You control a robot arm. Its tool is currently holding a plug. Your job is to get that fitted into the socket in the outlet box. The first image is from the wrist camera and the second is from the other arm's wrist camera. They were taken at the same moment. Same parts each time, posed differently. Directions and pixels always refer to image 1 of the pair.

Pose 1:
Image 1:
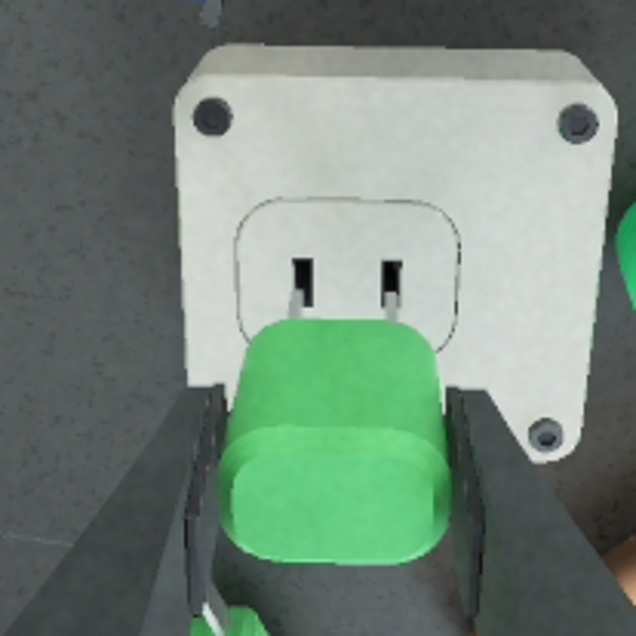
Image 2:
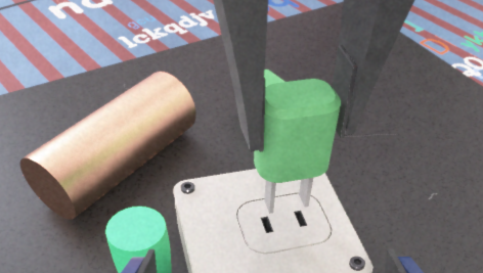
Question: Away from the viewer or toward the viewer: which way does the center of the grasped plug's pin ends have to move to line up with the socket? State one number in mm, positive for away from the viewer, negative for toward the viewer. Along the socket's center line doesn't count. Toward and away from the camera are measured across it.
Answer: 0
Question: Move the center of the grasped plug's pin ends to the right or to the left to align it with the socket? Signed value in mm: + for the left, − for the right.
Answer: 0
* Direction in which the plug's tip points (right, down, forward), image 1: [0.03, -0.39, 0.92]

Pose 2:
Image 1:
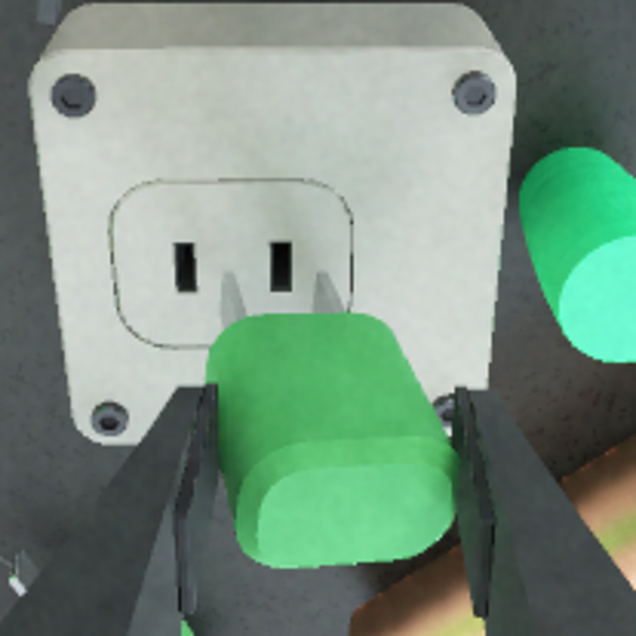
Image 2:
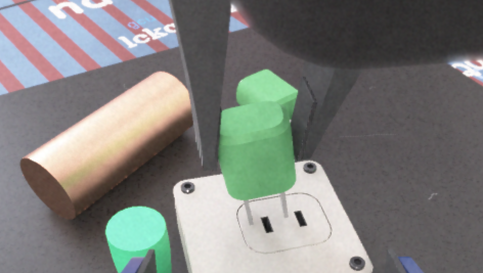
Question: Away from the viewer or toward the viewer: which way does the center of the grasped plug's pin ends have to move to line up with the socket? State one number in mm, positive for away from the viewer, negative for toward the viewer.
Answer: -3
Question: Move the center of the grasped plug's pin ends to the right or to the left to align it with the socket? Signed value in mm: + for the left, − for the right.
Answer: 5
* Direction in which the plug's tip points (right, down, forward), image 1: [-0.24, -0.47, 0.85]

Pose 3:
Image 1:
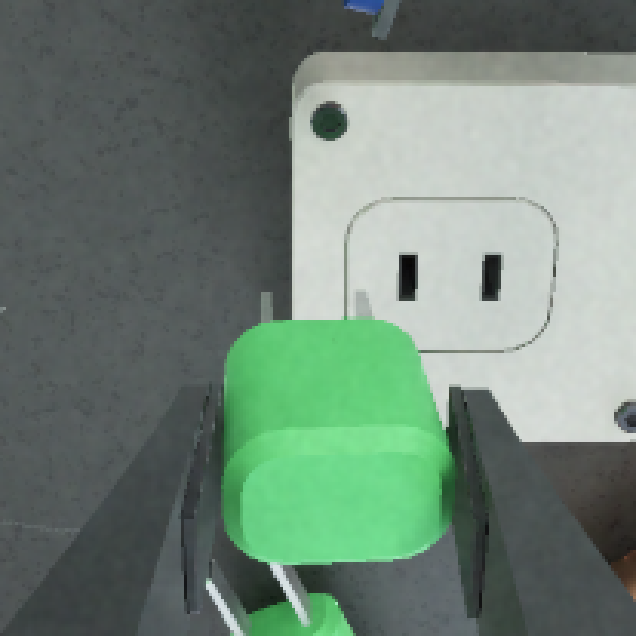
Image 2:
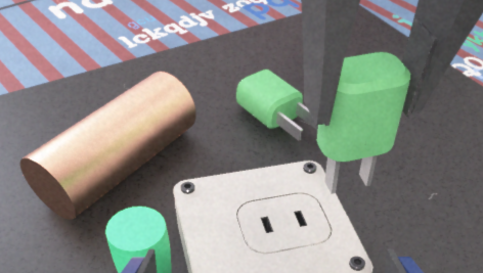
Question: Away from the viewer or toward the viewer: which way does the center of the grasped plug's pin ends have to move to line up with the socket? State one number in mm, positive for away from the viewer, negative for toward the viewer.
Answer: 6
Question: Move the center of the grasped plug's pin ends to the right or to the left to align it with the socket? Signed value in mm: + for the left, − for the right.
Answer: -20
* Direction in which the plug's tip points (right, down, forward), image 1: [-0.08, -0.39, 0.92]

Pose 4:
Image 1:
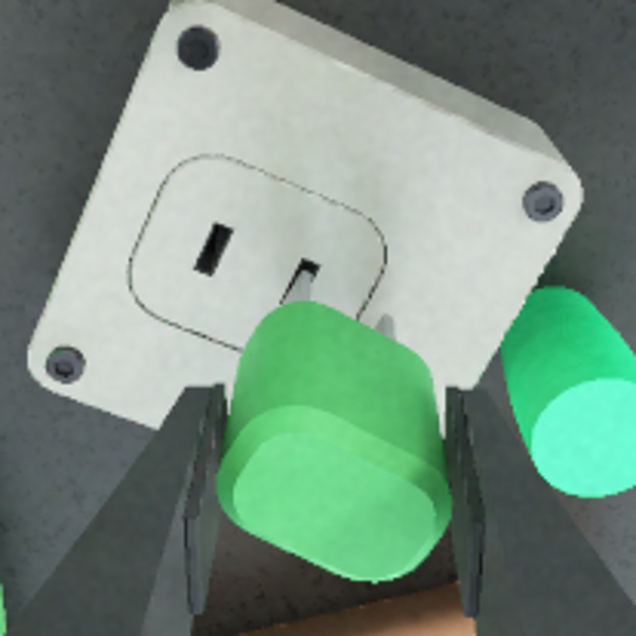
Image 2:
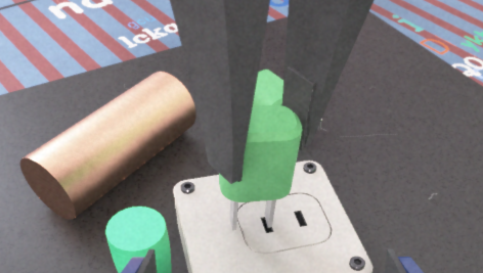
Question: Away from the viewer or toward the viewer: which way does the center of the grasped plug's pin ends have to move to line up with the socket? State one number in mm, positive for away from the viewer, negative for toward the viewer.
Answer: -6
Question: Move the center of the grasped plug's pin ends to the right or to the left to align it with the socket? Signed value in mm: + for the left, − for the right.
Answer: 11
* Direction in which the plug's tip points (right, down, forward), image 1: [0.00, -0.39, 0.92]

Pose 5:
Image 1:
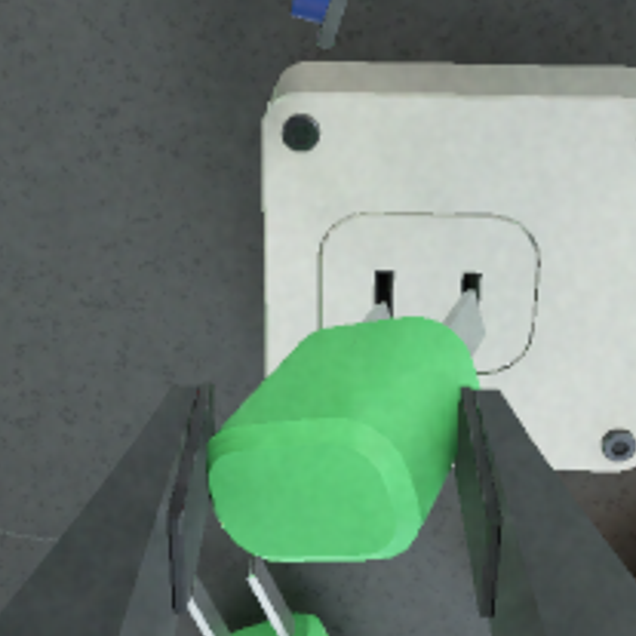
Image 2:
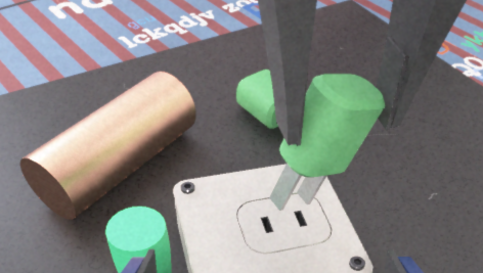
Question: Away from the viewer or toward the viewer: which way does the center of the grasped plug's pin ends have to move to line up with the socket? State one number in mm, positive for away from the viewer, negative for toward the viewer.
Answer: 3
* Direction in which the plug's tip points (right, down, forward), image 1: [0.37, -0.36, 0.86]
